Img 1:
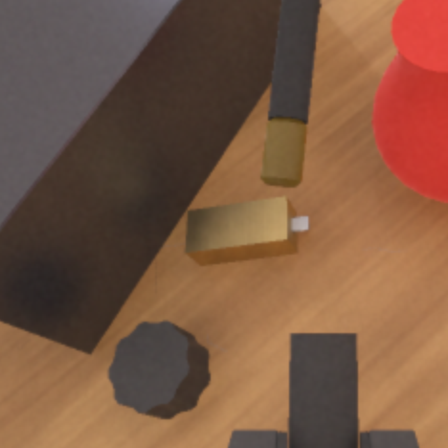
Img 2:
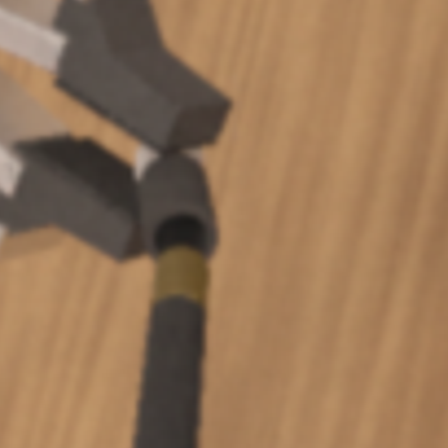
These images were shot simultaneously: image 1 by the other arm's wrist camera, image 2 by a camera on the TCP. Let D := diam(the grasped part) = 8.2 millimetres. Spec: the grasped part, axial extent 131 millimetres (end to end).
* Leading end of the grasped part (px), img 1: (280, 185)
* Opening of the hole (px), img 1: (323, 333)
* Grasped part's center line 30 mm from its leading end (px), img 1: (296, 42)
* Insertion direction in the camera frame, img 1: [0.00, 0.95, -0.32]
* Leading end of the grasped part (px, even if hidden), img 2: (182, 268)
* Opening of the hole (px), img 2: (181, 238)
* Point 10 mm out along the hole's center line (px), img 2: (186, 267)
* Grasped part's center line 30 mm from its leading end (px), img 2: (170, 394)
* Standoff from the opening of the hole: 27.7 mm
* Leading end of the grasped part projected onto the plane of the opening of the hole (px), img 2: (169, 186)
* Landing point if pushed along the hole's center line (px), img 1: (277, 334)
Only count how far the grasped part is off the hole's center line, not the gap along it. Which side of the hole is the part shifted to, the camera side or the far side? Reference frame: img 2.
The camera side, 10.0 mm.
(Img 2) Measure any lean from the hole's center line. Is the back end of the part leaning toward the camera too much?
No
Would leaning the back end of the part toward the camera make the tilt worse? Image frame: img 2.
No
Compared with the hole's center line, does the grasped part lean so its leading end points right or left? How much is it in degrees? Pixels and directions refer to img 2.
Right, 8°
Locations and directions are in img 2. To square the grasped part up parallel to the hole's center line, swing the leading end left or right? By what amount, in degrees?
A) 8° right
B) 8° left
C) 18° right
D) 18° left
B
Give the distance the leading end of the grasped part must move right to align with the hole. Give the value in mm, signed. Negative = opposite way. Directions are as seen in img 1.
+8.7
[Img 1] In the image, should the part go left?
No
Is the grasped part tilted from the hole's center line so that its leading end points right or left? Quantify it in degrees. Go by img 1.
Left, 5°
